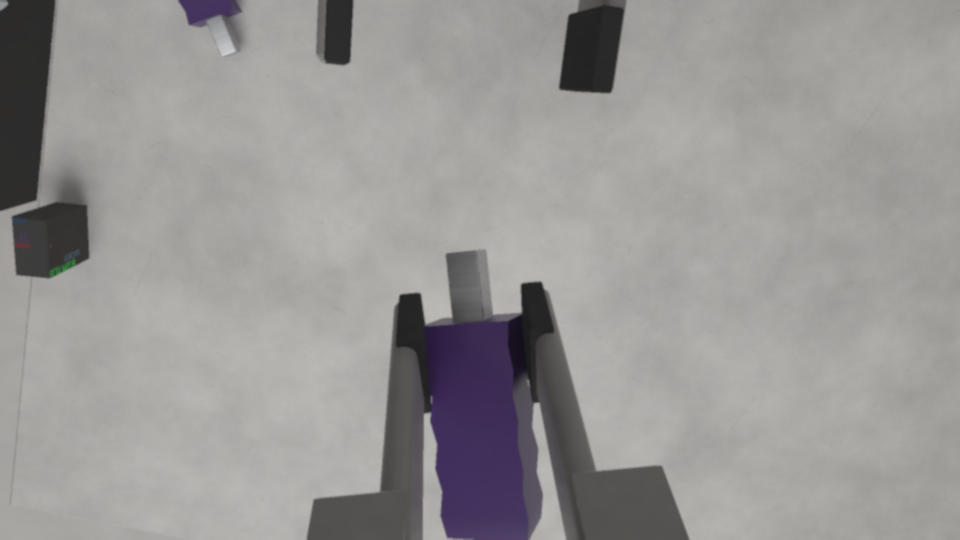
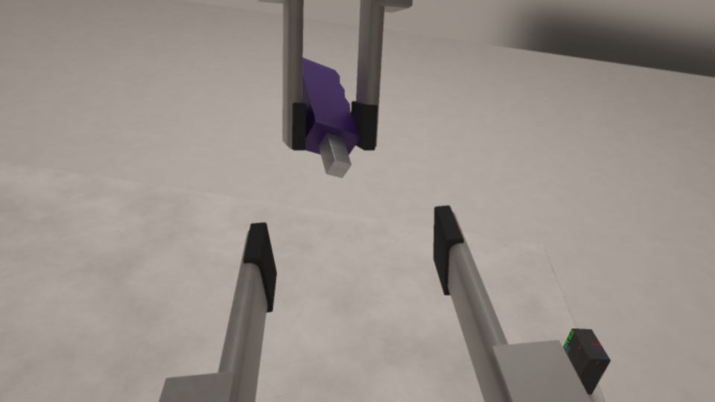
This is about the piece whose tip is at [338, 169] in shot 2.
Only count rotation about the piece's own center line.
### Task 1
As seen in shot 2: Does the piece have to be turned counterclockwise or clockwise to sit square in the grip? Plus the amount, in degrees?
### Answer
Counterclockwise, 20 degrees
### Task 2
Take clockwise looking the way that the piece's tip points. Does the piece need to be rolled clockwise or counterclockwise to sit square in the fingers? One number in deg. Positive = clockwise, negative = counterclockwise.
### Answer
20
